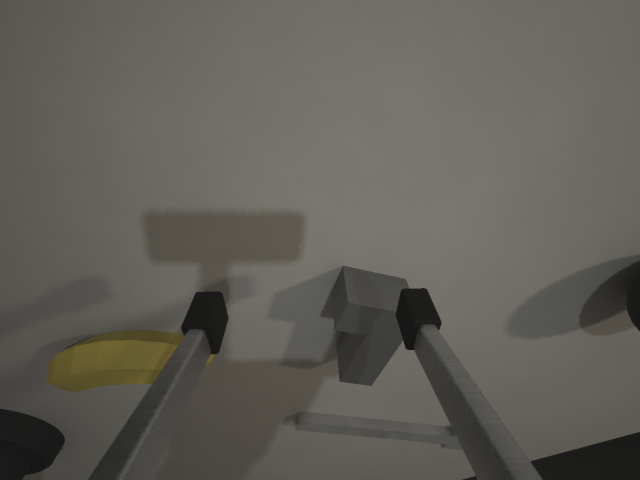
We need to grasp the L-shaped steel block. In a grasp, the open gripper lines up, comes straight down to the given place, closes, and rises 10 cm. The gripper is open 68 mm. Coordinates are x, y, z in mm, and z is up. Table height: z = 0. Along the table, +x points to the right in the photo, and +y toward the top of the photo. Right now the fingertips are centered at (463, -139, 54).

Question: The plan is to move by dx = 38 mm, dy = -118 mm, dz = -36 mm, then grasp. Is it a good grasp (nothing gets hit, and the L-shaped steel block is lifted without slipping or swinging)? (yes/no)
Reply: no

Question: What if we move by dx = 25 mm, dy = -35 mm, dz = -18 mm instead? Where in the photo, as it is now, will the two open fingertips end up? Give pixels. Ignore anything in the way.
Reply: (296, 326) and (428, 323)

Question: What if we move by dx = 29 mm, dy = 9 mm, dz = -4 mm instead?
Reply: (299, 279) and (471, 277)

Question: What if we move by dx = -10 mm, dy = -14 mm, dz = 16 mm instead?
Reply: (195, 364) and (375, 360)

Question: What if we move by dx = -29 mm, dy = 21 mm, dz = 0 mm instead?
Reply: (132, 266) and (325, 263)

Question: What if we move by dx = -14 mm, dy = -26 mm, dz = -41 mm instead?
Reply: (224, 283) and (348, 281)

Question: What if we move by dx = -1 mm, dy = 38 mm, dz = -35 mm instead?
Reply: (225, 178) and (389, 177)

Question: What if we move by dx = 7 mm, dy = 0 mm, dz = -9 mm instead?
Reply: (247, 288) and (408, 285)
